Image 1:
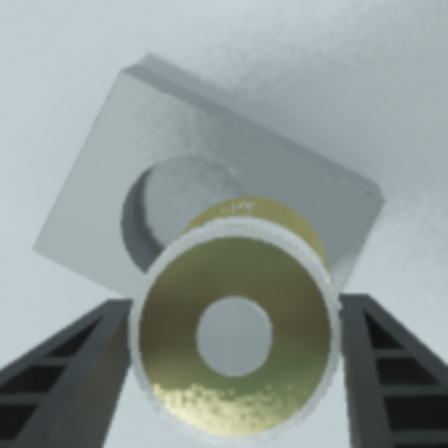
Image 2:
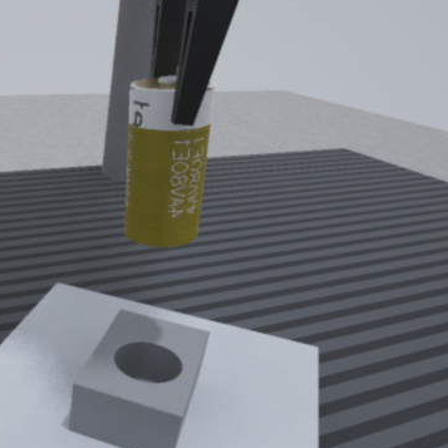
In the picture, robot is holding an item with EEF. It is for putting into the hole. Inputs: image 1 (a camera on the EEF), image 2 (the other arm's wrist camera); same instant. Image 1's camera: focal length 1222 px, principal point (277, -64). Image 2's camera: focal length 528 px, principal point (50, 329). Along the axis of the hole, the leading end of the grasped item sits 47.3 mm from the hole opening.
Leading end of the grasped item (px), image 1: (249, 278)
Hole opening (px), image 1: (186, 222)
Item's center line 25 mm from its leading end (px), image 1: (243, 302)
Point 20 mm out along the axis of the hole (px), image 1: (176, 242)
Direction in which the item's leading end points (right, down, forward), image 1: [0.01, 0.14, 0.99]
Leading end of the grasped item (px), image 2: (160, 233)
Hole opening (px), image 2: (148, 361)
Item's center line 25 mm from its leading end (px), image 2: (166, 163)
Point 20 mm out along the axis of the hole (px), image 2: (156, 318)
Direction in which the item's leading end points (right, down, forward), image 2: [0.04, 0.84, 0.55]
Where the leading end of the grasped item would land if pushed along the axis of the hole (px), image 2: (141, 340)
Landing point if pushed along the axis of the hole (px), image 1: (259, 224)

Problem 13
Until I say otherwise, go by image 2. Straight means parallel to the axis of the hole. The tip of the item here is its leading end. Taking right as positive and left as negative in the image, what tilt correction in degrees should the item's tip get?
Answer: -5°

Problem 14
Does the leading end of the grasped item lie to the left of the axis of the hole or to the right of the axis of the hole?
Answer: Left

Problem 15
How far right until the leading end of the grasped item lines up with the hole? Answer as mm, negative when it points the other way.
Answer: 4

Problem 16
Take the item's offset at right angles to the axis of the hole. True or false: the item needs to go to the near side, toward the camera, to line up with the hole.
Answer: True

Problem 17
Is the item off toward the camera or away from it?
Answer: away

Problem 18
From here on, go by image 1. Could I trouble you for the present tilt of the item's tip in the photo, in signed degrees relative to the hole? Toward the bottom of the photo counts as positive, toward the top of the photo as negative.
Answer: +5°
